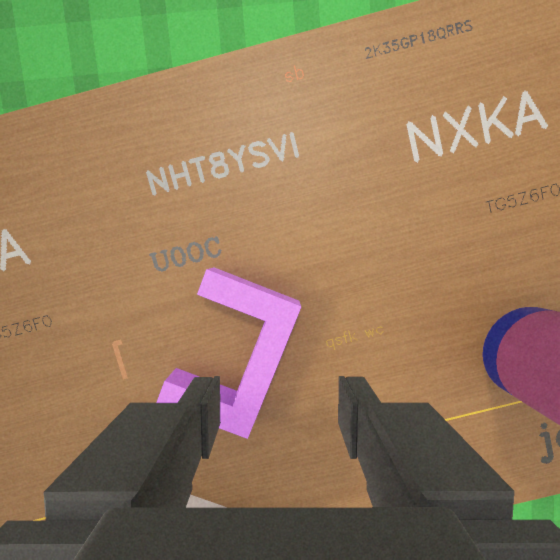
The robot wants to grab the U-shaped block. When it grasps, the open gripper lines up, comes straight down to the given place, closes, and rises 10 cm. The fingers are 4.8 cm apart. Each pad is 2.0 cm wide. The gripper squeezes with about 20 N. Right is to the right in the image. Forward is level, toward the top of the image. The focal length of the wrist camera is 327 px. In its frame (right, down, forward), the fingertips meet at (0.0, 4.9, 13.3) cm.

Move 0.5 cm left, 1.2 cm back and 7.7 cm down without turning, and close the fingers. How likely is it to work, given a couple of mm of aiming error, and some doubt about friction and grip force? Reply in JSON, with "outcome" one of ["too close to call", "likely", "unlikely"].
{"outcome": "likely"}
